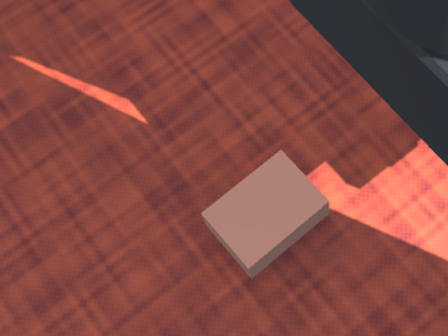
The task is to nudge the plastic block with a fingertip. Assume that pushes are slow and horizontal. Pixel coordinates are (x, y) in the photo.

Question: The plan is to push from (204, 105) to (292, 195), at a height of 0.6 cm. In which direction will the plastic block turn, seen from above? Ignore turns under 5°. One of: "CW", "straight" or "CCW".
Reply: CW
